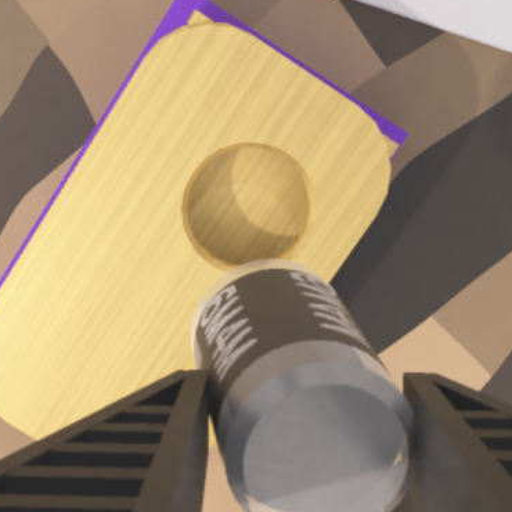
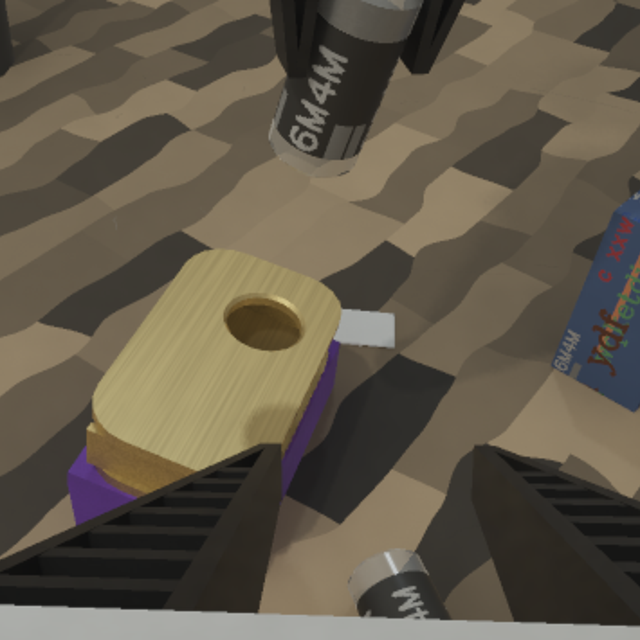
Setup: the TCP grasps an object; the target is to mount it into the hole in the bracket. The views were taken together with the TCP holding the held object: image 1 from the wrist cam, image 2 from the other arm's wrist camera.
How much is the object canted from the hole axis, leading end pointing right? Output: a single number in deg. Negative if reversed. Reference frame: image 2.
-6
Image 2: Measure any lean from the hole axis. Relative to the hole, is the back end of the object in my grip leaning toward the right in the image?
Yes
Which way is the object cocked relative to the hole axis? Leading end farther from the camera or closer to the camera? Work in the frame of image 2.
farther
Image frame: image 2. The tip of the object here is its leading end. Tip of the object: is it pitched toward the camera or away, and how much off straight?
Away, 2°
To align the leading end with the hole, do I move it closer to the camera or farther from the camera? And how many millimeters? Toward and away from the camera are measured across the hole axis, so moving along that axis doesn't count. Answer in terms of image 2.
farther, 6.8 mm
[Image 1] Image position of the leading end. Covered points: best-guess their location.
(266, 329)
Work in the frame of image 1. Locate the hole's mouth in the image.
(248, 209)
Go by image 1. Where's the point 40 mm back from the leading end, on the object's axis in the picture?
(313, 434)
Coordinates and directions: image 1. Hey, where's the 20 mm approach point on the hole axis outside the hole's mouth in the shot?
(254, 228)
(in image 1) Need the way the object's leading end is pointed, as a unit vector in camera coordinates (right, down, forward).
[-0.04, -0.34, 0.94]
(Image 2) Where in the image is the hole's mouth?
(264, 321)
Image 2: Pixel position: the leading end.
(310, 153)
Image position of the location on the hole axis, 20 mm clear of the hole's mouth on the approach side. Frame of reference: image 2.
(275, 274)
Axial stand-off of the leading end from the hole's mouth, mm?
67.1 mm
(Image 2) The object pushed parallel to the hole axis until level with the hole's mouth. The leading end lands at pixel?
(267, 336)
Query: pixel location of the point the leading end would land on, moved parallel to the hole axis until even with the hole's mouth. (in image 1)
(244, 243)
